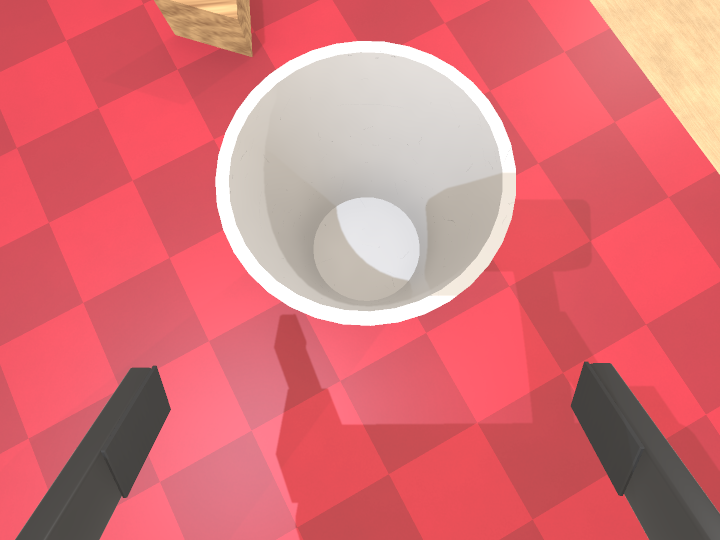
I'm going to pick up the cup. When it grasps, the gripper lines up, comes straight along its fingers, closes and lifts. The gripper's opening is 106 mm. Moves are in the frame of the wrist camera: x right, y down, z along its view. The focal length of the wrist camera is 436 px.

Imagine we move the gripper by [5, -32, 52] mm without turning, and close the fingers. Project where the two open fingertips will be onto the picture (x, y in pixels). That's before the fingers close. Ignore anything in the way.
[238, 265] and [521, 261]

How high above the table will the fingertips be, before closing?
33 mm

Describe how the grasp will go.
It's held firmly, and lifts cleanly.

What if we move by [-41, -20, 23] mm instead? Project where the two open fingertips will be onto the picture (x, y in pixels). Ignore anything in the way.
[65, 305] and [405, 300]

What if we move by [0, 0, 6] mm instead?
[173, 382] and [566, 378]

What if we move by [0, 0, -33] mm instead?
[83, 436] and [668, 432]
